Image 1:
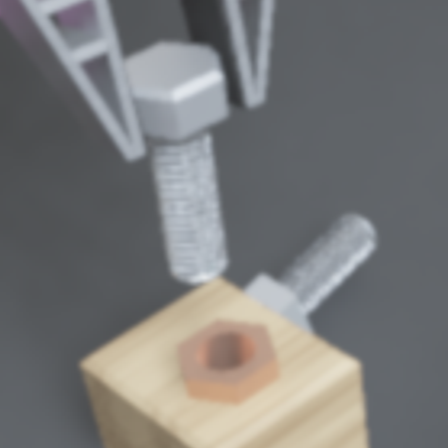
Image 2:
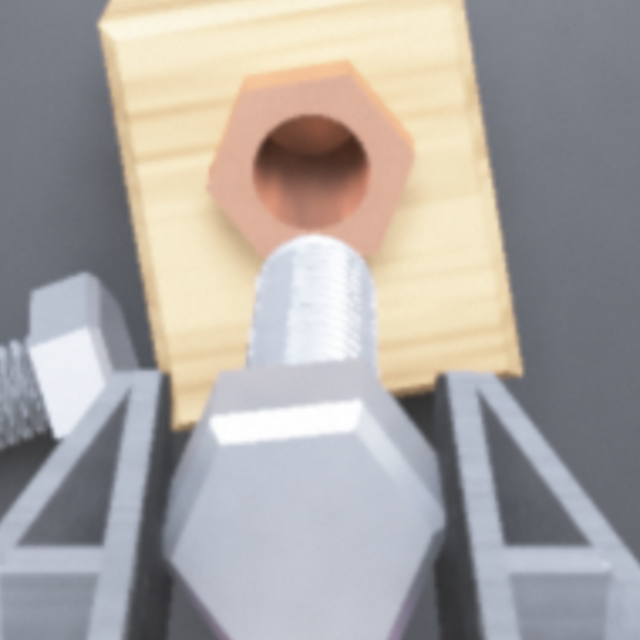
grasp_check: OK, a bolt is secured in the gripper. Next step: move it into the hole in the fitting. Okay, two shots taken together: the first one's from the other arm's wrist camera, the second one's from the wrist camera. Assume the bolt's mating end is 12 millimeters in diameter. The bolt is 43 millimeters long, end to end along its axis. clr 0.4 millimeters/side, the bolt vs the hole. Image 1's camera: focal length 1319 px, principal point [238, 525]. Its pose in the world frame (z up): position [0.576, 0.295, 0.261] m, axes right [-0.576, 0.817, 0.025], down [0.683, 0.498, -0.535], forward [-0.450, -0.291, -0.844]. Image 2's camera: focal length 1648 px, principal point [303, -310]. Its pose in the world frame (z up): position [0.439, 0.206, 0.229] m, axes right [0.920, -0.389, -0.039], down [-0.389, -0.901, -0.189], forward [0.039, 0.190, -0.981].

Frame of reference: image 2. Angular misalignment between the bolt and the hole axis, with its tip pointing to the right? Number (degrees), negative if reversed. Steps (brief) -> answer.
Tip at [316, 293]
30 mm back along its center line: [307, 450]
If it were straight, that would be at [319, 452]
The difference has a component of 12.0 px to the left
At about 12.63 px/mm, that's 12.0 / 12.63 = 1.0 mm
Its rear end leans asin(1.0 / 30) = 2° that way, so its tip points to the right
So: 2
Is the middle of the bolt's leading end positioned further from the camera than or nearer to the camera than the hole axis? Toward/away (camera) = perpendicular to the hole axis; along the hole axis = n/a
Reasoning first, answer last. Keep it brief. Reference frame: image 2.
Image 2: tip at [316, 293], hole at [311, 172]
Image 1: tip at [198, 265], hole at [226, 351]
Let g be the gap along the axis, d the offset away from image 2's camera, and s the offset to the right in image 2
s ≈ 0.3 mm
In image 2 it looks 11.3 mm out along the axis: 0.33 g + 0.94 d = 11.3
In image 1 it looks 18.0 mm out along the axis: 0.78 g + 0.57 d - 0.26 s = 18.0
Solving: g = 19.4 mm, d = 5.2 mm
So: Further
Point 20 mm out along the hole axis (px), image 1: [211, 274]
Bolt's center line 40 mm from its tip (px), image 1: [170, 84]
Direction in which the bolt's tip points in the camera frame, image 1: [0.11, 0.69, 0.72]
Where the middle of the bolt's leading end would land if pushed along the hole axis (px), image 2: [314, 218]
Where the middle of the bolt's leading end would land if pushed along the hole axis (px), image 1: [212, 339]
